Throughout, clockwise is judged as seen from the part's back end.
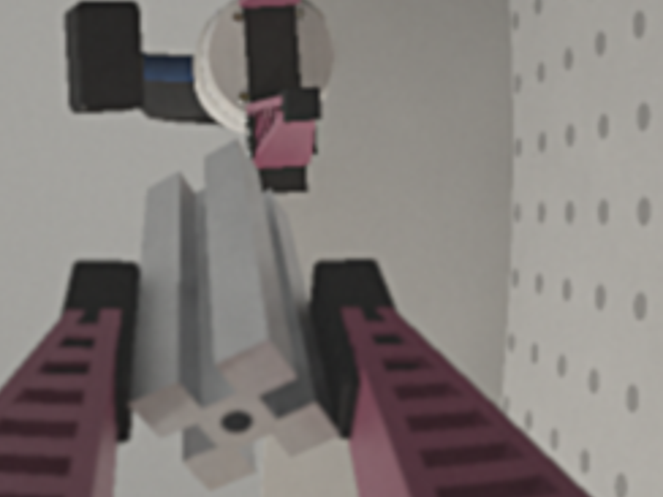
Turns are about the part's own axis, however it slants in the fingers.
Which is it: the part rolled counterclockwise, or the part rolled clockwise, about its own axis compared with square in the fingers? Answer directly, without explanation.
counterclockwise
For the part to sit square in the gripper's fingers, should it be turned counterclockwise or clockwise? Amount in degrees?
32° clockwise
